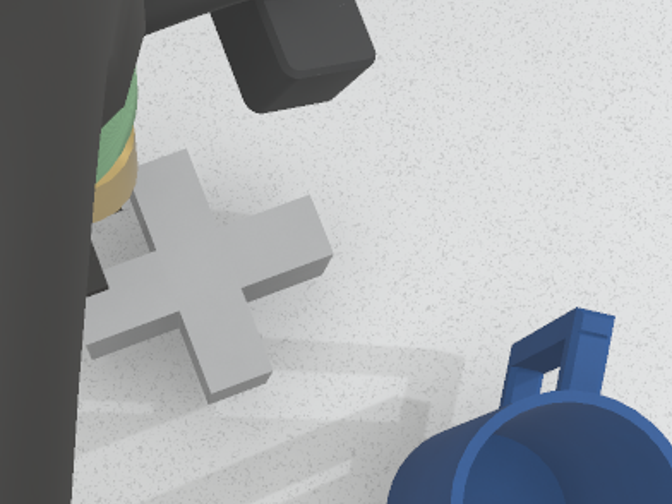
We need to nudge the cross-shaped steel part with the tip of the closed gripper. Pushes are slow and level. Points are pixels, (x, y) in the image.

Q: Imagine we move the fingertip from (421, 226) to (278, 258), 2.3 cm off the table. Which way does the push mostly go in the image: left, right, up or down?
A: left

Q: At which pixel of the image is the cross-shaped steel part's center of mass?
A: (197, 279)

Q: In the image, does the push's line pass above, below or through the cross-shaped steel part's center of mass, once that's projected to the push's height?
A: Through it

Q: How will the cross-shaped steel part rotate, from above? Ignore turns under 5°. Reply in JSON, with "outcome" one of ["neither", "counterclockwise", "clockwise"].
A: {"outcome": "neither"}
